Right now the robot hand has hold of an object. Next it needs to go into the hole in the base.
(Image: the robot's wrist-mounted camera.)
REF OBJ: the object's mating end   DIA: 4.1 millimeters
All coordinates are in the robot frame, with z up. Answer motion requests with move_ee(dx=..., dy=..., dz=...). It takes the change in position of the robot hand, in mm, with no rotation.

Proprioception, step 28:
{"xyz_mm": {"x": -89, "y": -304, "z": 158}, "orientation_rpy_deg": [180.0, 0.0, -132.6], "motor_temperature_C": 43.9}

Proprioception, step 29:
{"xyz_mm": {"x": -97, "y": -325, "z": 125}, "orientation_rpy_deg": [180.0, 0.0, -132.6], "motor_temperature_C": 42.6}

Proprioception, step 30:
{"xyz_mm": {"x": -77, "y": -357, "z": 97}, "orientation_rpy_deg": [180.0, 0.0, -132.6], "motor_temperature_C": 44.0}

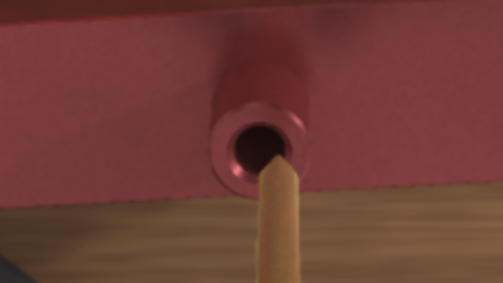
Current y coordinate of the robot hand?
-357

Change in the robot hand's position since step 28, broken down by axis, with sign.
{"x": 12, "y": -53, "z": -61}

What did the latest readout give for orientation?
[180.0, 0.0, -132.6]
